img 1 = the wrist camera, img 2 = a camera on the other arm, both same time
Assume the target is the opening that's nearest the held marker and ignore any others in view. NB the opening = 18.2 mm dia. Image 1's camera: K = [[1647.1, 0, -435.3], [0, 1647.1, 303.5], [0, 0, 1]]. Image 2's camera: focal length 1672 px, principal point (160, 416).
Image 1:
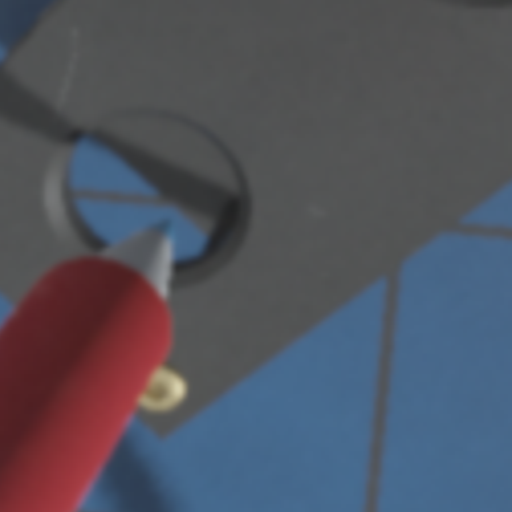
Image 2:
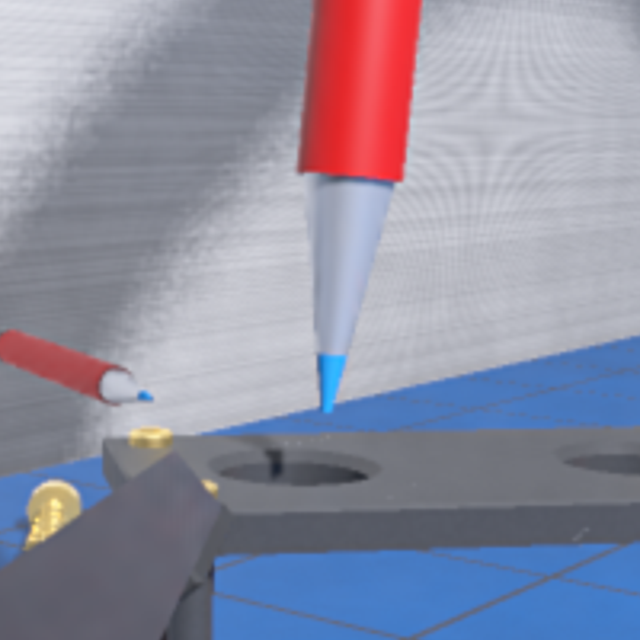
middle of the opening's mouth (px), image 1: (144, 201)

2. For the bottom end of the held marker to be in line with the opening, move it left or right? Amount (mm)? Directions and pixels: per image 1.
left, 3.0 mm

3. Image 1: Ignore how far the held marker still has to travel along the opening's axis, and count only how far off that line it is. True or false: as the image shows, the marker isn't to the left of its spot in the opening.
True
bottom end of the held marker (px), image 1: (166, 224)
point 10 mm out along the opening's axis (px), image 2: (295, 383)
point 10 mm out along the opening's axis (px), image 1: (119, 242)
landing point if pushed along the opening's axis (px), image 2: (324, 469)
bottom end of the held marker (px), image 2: (326, 411)
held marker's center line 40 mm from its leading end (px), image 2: (360, 66)
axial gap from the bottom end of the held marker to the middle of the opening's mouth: 6.9 mm
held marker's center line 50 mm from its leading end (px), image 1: (20, 432)
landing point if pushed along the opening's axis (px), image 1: (182, 196)

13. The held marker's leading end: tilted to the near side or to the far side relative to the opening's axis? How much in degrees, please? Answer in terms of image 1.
far side, 6°

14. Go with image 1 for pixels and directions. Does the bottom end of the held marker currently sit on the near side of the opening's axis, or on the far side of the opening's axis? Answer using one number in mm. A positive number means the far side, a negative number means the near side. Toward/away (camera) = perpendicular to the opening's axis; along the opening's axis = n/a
-2.5

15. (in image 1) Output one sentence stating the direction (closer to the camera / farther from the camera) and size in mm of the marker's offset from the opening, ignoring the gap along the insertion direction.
The marker is 2.5 mm closer to the camera.
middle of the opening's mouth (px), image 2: (293, 466)

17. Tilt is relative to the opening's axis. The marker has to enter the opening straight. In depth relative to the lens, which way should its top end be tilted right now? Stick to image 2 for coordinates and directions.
Toward the lens

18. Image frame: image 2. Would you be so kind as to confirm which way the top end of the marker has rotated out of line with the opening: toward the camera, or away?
Away
